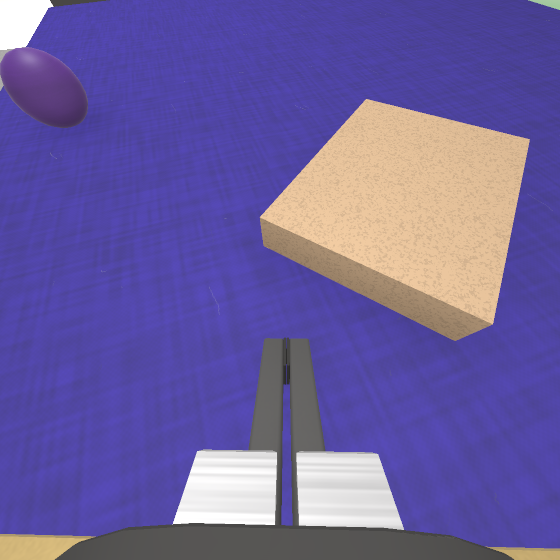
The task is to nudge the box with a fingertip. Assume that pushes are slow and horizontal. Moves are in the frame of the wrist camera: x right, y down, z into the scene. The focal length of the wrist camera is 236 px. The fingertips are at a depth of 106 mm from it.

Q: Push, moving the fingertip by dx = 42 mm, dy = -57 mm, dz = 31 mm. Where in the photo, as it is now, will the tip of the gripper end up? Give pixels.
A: (358, 233)

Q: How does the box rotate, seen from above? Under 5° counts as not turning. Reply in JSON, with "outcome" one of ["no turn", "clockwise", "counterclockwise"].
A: {"outcome": "no turn"}

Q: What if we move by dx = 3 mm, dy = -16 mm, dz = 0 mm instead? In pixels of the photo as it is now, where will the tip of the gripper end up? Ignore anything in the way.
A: (292, 309)

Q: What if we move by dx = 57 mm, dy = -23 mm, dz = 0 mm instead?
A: (414, 294)

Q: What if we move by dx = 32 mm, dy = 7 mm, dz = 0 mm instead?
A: (357, 363)
